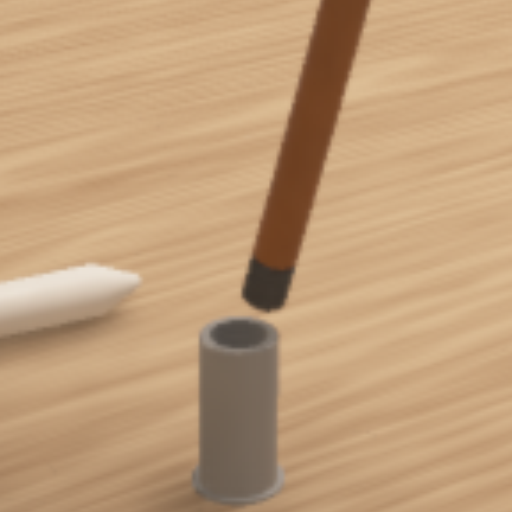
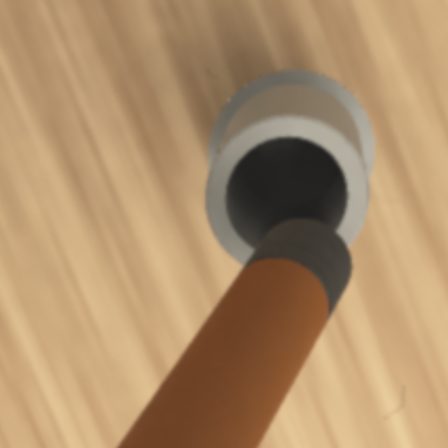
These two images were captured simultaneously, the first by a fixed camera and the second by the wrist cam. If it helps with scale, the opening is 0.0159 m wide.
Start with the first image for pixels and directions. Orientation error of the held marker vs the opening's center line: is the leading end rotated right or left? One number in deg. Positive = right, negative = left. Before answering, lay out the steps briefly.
Leading end at [262, 299]
50 mm back along its center line: [305, 145]
If it were straight, that would be at [264, 125]
The difference has a component of 41.1 px right
At about 3.83 px/mm, that's 41.1 / 3.83 = 10.7 mm
Its back end leans asin(10.7 / 50) = 12° that way, so its leading end points left
Answer: -12

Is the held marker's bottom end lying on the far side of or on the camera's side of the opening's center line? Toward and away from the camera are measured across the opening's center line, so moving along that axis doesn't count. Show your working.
Leading end at [262, 299], opening at [238, 334]
Gap along the axis ≈ 8.0 mm
Pushed straight in, it lands at [262, 327]
Its miss has a component of 7.0 px away from the camera
Scale that way ≈ 1.77 px/mm
Offset = 7.0 / 1.77 = 4.0 mm
Answer: far side

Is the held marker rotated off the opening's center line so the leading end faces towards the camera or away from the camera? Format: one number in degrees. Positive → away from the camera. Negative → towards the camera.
10
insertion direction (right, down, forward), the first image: [-0.01, 0.97, 0.24]
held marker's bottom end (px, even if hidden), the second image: [305, 261]
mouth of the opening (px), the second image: [286, 197]
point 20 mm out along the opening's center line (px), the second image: [283, 223]
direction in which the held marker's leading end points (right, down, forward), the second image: [0.40, -0.46, 0.79]
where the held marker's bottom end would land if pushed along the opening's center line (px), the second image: [305, 250]

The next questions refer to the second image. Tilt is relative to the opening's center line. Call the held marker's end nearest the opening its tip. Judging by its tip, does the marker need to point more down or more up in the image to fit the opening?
down

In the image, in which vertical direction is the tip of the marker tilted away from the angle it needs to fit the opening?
Up
